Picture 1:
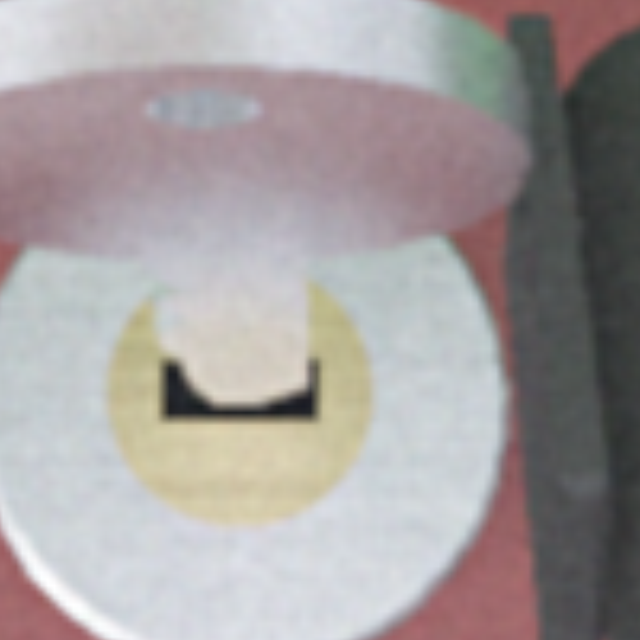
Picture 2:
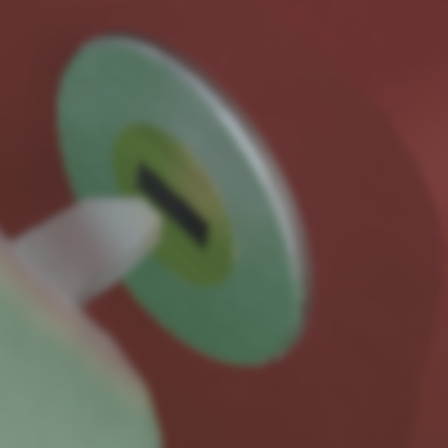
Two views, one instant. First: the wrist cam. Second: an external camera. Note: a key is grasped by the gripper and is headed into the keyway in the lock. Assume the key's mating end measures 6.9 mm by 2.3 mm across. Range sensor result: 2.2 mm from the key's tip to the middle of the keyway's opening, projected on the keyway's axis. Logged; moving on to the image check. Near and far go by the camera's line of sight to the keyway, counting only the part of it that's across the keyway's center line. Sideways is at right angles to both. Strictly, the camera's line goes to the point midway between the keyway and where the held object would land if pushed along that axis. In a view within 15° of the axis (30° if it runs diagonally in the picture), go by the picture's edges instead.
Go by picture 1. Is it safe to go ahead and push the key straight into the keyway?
Yes. It's lined up and straight, so push it straight in.
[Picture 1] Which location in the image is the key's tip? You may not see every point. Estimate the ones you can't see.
(235, 377)
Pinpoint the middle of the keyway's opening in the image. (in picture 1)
(239, 391)
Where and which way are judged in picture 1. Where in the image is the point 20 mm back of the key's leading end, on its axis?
(222, 252)
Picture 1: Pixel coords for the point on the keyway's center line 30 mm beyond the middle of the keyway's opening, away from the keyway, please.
(219, 198)
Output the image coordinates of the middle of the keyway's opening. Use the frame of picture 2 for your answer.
(172, 204)
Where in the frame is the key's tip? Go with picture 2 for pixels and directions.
(150, 220)
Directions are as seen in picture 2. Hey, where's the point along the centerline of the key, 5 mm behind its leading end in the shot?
(96, 252)
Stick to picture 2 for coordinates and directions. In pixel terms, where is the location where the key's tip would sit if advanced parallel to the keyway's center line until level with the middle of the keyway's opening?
(173, 206)
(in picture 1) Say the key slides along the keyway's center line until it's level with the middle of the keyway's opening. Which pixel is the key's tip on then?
(237, 389)
